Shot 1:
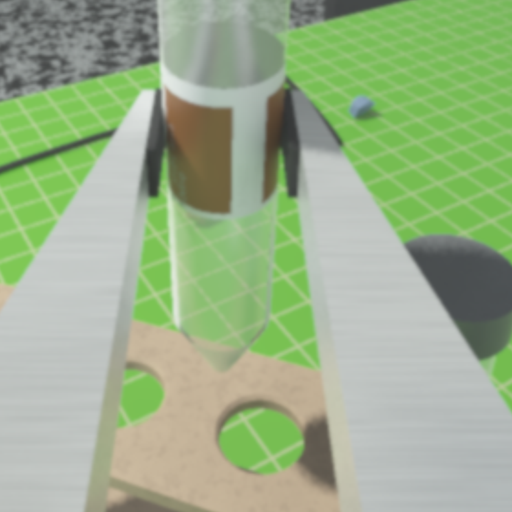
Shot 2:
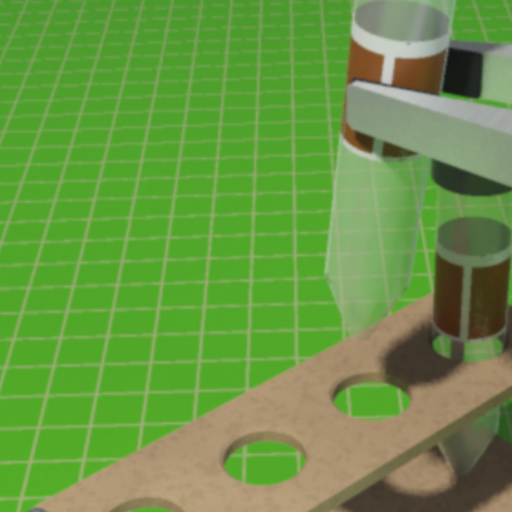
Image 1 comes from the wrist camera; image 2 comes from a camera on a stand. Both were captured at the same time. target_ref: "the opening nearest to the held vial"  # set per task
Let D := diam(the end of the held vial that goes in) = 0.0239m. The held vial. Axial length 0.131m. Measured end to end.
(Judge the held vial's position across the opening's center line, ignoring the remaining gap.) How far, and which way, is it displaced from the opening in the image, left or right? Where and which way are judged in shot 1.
11.3 mm left

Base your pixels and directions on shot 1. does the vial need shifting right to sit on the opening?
yes

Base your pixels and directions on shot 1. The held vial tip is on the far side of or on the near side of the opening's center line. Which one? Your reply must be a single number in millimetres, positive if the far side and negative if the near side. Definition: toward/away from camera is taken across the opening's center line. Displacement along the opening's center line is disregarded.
-2.0

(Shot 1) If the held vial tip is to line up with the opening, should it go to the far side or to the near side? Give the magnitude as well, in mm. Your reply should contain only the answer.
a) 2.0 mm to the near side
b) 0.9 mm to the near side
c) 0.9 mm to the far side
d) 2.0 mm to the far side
d

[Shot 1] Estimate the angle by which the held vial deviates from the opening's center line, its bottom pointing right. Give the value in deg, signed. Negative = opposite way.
0

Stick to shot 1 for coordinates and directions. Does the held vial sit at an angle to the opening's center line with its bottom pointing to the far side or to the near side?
Far side

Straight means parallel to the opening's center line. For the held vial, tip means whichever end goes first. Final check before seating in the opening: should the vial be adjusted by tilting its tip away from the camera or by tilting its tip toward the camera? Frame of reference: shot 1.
It should be adjusted by tilting its tip 7° toward the camera.
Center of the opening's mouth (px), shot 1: (261, 432)
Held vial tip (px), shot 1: (221, 362)
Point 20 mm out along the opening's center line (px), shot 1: (263, 384)
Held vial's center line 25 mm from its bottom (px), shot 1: (222, 300)
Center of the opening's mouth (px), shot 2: (372, 393)
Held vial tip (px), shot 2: (359, 334)
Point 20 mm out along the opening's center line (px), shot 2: (372, 340)
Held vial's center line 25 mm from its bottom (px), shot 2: (369, 264)
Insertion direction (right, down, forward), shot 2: [0.04, 0.80, 0.60]
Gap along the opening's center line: 29.9 mm
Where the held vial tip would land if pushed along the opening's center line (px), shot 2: (359, 414)
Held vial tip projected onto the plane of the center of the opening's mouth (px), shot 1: (221, 437)

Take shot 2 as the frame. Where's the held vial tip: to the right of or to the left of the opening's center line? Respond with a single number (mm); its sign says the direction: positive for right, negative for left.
-3.8

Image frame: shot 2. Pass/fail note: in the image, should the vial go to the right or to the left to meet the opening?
To the right
